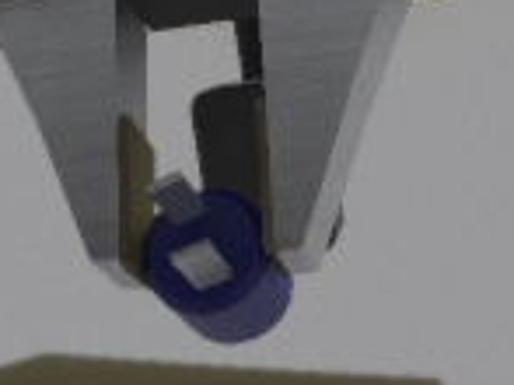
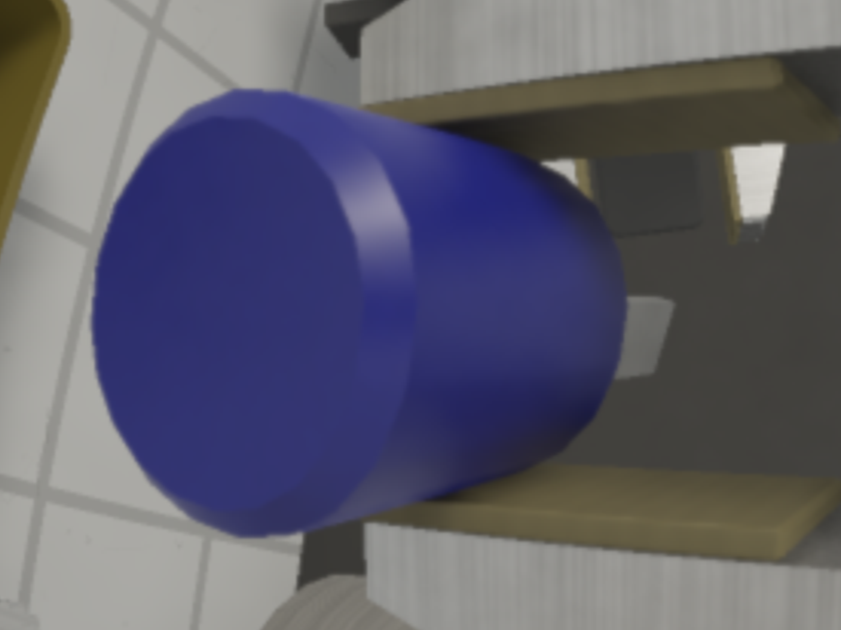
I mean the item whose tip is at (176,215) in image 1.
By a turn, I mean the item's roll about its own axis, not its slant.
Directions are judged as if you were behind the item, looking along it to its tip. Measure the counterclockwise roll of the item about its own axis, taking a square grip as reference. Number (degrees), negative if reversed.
-18
